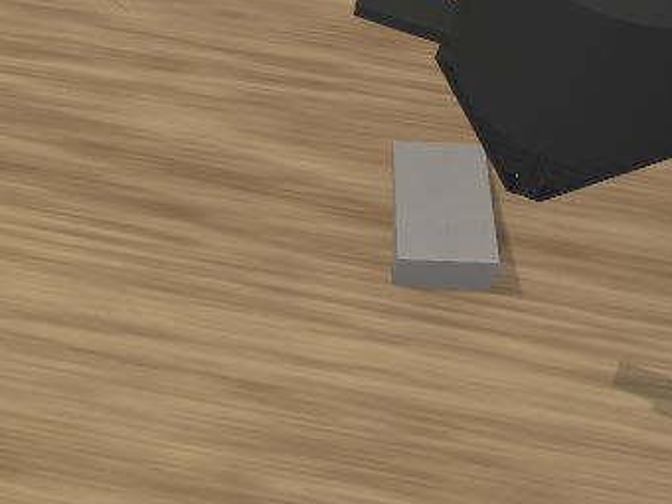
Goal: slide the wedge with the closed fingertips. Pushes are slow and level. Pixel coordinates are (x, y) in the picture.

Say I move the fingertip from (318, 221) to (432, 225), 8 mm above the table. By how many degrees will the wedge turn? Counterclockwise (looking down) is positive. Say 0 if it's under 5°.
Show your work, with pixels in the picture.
In the picture, it goes mostly right.
The center of mass is at (441, 224).
The push's line passes through the center of mass.
Pushing right, through the center of mass, slides it with almost no turn.
Answer: 0
